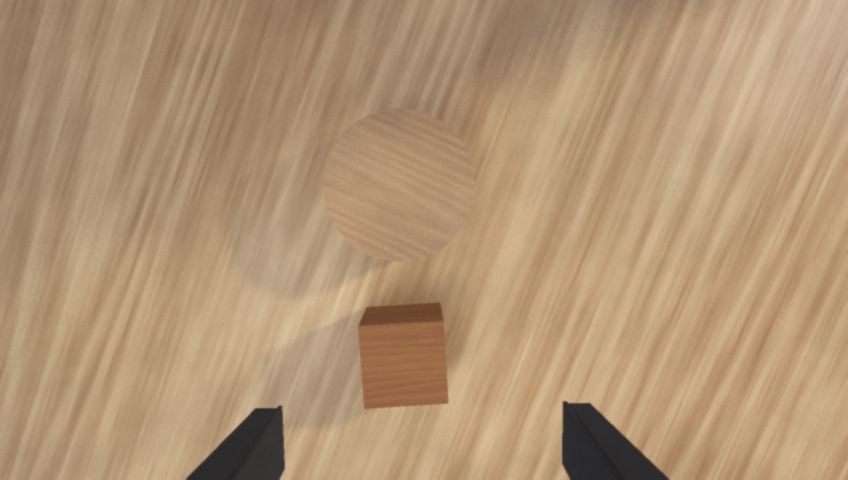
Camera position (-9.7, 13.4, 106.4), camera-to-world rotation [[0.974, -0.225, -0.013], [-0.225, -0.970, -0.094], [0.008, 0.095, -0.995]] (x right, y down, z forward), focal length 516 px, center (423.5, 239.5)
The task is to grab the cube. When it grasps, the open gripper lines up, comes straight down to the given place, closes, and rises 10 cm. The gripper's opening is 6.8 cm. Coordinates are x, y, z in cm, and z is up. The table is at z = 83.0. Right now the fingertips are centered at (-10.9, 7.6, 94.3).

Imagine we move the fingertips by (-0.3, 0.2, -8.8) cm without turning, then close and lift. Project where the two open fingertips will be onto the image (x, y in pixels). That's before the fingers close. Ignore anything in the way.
(332, 333) and (496, 330)

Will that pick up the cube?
Yes

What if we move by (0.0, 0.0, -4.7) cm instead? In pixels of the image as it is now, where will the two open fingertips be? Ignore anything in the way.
(320, 370) and (523, 367)

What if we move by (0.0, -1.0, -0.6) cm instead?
(299, 462) and (563, 457)

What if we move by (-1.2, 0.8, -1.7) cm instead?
(250, 389) and (496, 385)

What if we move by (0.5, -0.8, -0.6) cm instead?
(315, 450) and (579, 446)

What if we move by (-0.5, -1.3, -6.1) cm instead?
(323, 392) and (509, 389)

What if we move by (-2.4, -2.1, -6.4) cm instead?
(279, 422) and (462, 419)

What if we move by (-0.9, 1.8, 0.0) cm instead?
(227, 374) and (509, 369)

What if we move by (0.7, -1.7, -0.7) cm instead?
(334, 476) and (593, 472)
